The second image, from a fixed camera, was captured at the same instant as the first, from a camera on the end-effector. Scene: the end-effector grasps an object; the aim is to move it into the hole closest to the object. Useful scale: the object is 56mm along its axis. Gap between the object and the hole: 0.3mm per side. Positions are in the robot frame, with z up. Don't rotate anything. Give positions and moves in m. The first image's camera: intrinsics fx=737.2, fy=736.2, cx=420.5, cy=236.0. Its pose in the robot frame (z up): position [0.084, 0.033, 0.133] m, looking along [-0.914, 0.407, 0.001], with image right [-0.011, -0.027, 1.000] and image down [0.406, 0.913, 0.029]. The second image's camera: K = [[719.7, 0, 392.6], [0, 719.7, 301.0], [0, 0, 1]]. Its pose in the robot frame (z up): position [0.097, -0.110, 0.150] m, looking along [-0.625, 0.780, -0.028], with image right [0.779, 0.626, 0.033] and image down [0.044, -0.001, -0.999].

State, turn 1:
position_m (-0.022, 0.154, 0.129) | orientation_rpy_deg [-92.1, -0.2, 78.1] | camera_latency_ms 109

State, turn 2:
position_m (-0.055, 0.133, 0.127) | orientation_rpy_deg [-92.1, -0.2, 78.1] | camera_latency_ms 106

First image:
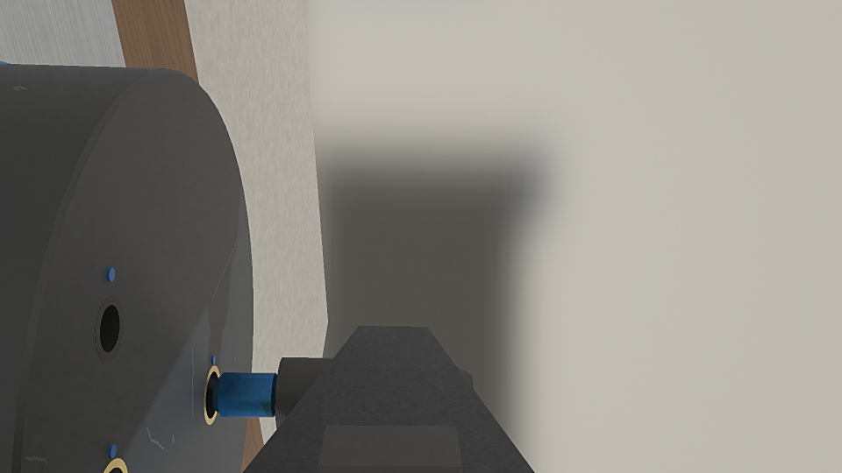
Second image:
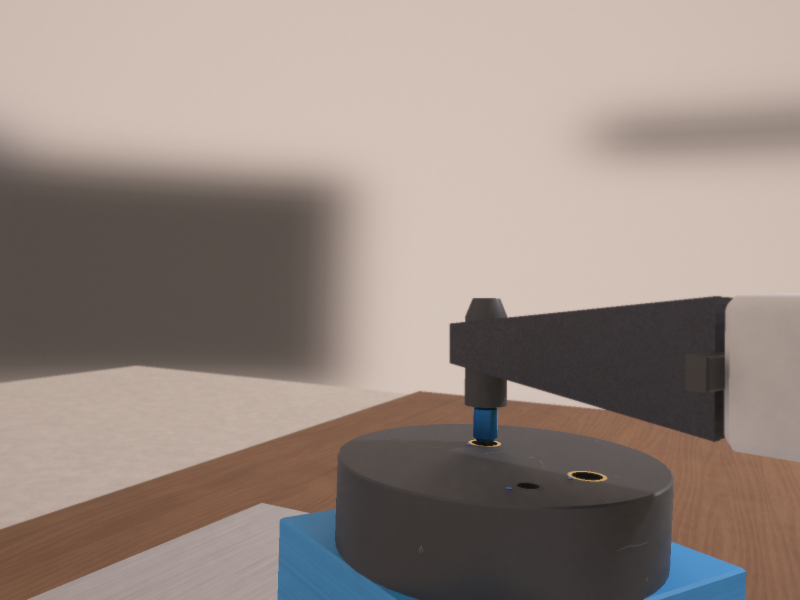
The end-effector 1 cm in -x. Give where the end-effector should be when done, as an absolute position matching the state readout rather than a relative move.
(-0.065, 0.133, 0.127)
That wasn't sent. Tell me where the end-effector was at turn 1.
(-0.022, 0.154, 0.129)
